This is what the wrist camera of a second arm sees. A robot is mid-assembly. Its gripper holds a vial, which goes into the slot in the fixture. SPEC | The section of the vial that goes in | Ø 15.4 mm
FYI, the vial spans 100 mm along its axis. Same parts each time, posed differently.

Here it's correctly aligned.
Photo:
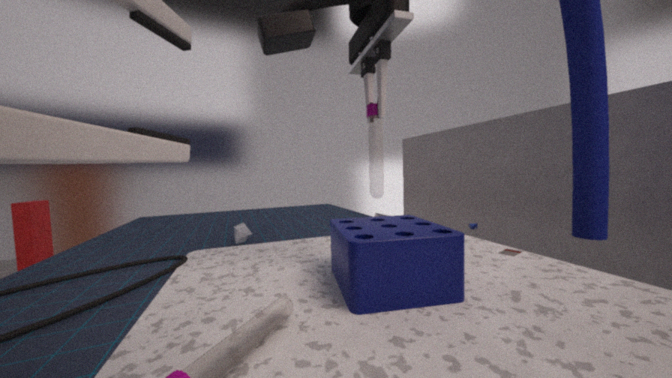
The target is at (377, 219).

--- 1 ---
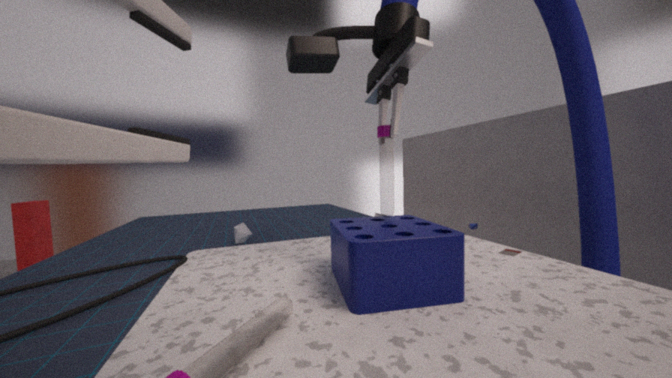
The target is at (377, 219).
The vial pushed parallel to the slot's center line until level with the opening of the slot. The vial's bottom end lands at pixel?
(387, 218)

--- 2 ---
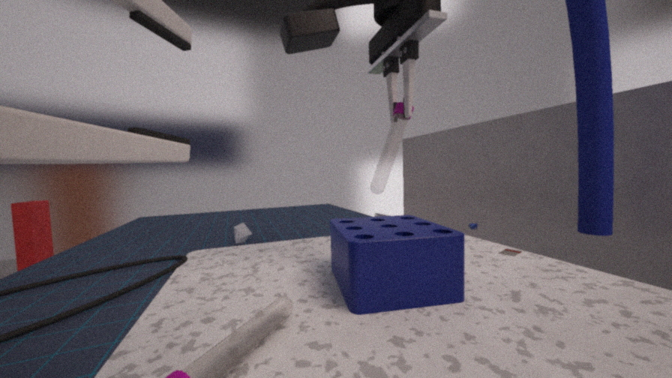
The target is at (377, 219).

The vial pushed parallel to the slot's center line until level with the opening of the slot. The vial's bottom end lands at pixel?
(375, 220)

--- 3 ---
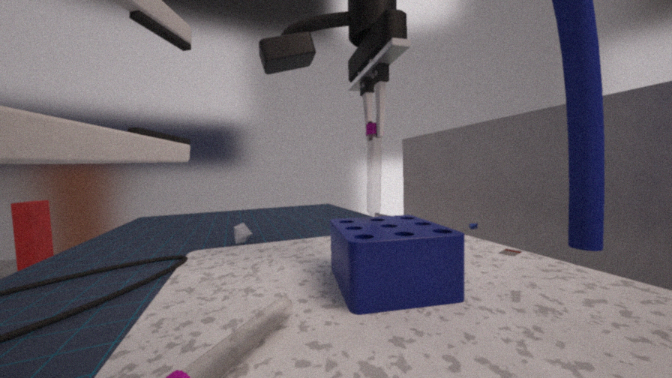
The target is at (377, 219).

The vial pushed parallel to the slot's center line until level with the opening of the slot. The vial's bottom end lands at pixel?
(373, 219)

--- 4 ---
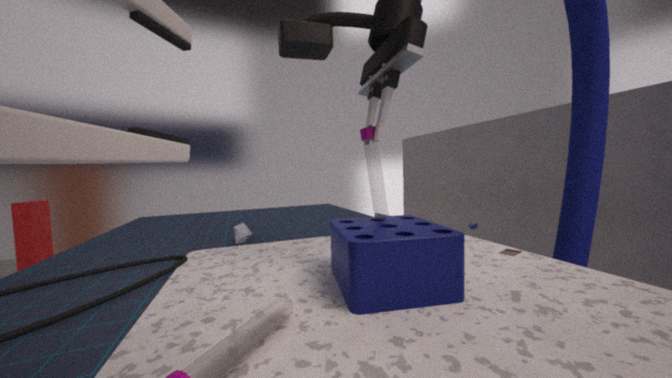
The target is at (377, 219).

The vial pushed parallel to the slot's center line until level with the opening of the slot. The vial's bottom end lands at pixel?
(382, 220)

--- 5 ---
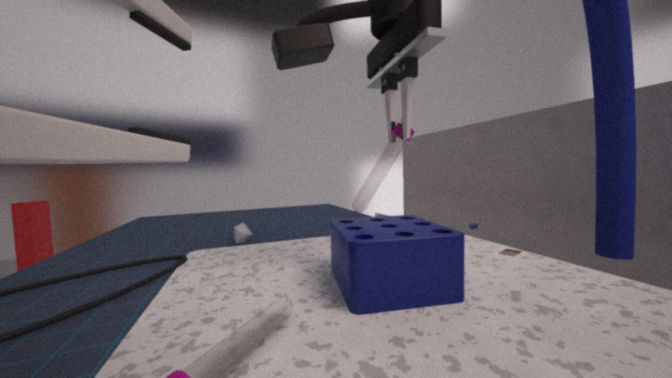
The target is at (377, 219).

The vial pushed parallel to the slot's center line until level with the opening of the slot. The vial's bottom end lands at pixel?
(355, 221)

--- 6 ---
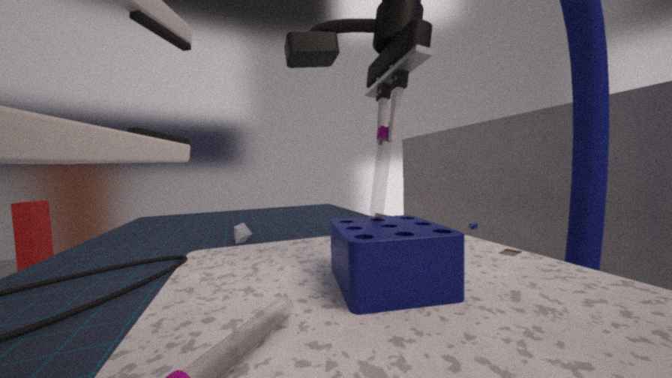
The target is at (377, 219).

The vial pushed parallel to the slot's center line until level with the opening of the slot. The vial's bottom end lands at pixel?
(376, 219)

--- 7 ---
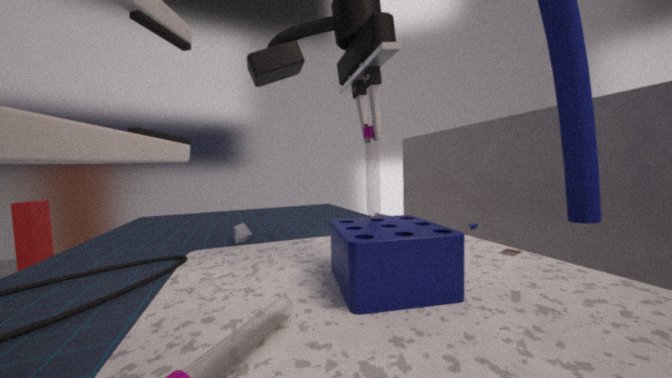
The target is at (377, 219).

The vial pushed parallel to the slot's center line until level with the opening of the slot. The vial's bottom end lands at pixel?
(374, 218)
